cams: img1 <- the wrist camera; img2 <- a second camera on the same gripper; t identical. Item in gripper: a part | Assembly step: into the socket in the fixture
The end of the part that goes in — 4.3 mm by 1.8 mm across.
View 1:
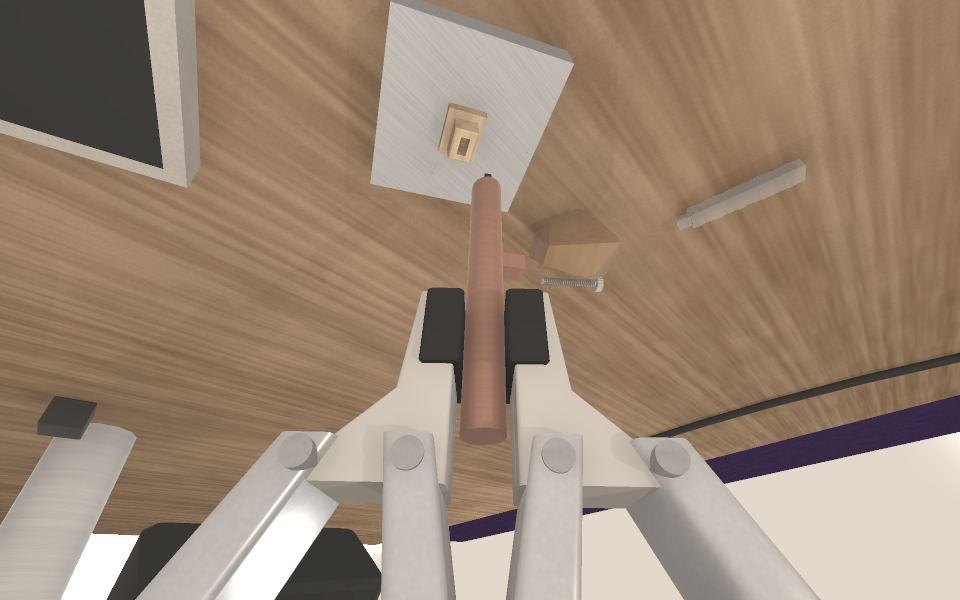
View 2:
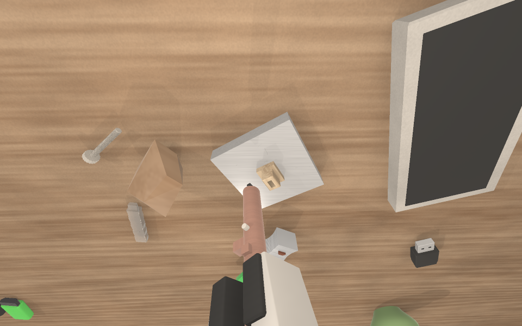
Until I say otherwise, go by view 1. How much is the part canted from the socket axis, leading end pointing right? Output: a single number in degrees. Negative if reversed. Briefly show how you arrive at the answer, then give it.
Leading end at [486, 180]
50 mm back along its center line: [484, 333]
If it were straight, that would be at [508, 331]
The difference has a component of 24.0 px left
At about 5.13 px/mm, that's 24.0 / 5.13 = 4.7 mm
Its tail end leans asin(4.7 / 50) = 5° that way, so its leading end points right
=> 5
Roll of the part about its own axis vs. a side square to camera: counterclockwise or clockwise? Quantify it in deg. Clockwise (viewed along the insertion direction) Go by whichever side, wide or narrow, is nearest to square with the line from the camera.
11° clockwise
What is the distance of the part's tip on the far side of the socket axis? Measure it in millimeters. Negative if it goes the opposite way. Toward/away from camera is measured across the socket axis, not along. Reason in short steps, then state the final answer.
View 1: leading end at [486, 180], socket at [463, 146]
View 2: leading end at [251, 186], socket at [271, 184]
Let g be the gap along the axis, d the offset away from view 1's camera, and s the offset to the right in view 1
s ≈ 5.1 mm
In view 1 it looks 8.9 mm out along the axis: 0.5 g + 0.87 d - 0.04 s = 8.9
In view 2 it looks 0.1 mm out along the axis: 0.7 g - 0.49 d + 0.52 s = 0.1
Solving: g = 2.6 mm, d = 9.0 mm
=> 9.0
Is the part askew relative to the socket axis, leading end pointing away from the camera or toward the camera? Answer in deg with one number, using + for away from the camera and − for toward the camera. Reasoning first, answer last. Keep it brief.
Leading end at [486, 180]
50 mm back along its center line: [484, 333]
If it were straight, that would be at [508, 331]
The difference has a component of 0.6 px away from the camera
At about 2.83 px/mm, that's 0.6 / 2.83 = 0.2 mm
Its tail end leans asin(0.2 / 50) = 0° that way
=> 0
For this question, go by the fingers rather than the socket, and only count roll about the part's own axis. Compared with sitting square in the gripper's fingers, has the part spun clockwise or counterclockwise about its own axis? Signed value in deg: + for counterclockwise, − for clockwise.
-11
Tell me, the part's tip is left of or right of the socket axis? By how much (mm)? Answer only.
5.1 mm right
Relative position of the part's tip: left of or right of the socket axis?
Right
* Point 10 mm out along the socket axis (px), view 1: [465, 168]
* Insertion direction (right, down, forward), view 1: [-0.07, -0.78, 0.62]
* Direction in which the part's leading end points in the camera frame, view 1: [0.02, -0.79, 0.61]
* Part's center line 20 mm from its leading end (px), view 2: [253, 217]
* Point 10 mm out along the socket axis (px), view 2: [272, 198]
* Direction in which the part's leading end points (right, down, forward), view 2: [-0.08, -0.55, 0.83]
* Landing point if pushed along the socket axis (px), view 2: [251, 182]
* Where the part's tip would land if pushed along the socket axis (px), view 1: [485, 174]
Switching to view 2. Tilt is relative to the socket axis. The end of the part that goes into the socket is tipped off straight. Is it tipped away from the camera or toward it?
away
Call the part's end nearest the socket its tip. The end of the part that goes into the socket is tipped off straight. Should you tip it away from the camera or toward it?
toward
